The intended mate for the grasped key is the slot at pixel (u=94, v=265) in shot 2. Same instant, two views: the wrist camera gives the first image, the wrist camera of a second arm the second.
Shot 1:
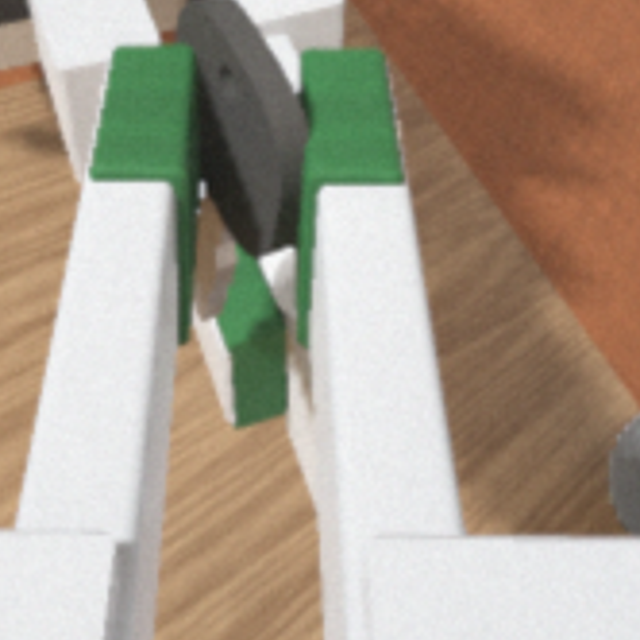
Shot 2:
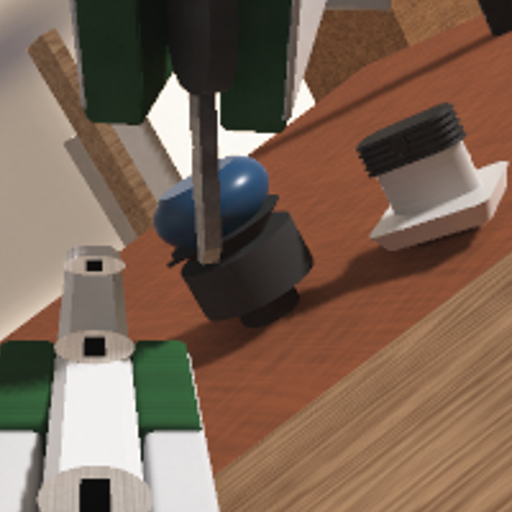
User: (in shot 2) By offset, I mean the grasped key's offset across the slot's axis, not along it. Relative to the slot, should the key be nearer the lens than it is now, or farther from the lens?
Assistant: Farther
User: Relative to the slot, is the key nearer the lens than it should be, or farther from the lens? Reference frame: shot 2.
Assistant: Nearer
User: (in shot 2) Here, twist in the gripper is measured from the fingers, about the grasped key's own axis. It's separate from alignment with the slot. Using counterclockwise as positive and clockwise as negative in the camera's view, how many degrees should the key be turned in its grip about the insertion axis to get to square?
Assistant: -27°
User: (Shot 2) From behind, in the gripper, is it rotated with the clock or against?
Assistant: against
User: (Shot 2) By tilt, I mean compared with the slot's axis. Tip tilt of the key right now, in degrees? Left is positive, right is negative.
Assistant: -6°
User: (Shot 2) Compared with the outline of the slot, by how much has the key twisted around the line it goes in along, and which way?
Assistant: Anticlockwise, 7°.
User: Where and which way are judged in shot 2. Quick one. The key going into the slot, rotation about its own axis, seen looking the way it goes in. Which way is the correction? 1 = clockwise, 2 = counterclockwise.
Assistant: 1
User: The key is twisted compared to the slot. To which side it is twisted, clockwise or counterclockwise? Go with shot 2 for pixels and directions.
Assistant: Counterclockwise
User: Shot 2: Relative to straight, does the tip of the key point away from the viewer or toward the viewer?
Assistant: away
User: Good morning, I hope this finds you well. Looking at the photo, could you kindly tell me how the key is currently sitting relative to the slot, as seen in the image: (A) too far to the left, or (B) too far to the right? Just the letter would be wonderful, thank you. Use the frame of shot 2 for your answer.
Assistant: B
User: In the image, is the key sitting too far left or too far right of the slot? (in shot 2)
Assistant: Right
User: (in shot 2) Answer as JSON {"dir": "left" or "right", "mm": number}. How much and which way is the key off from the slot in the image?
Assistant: {"dir": "right", "mm": 19.7}
